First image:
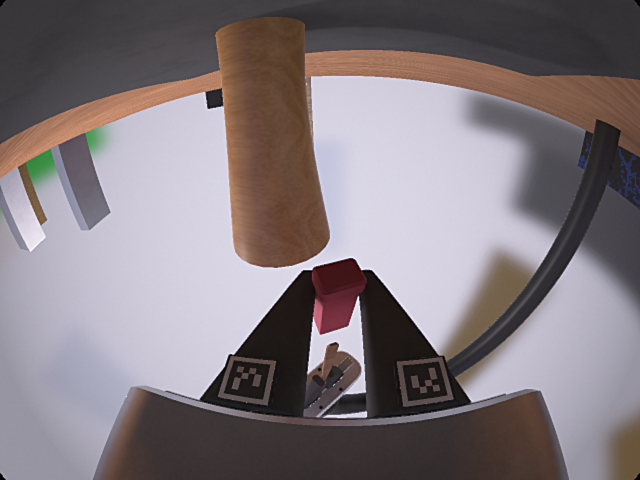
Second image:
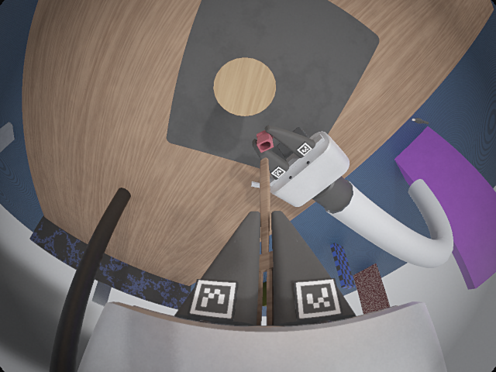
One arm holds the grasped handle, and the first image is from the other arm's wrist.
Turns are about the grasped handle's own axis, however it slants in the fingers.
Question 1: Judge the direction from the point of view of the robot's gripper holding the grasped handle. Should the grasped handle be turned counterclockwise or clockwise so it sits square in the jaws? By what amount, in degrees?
25.7° clockwise
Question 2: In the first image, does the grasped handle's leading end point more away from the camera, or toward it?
toward
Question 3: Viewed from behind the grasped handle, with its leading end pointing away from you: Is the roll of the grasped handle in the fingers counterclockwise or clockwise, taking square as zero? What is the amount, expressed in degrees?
25.7° counterclockwise
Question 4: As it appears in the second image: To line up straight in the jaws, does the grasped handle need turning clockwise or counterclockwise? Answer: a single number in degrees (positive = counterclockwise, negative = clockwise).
-25.7
